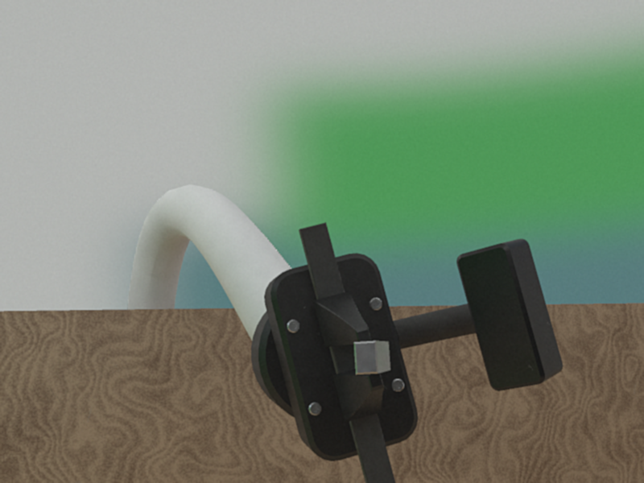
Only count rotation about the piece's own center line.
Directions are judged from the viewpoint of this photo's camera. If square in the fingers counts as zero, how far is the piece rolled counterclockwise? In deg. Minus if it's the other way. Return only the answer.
-11
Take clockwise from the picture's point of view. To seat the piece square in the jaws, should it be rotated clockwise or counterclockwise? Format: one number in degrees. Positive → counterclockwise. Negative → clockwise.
+11
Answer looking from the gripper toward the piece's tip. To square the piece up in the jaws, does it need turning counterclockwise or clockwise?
clockwise
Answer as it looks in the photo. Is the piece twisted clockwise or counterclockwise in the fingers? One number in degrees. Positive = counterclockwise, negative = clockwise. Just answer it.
-11
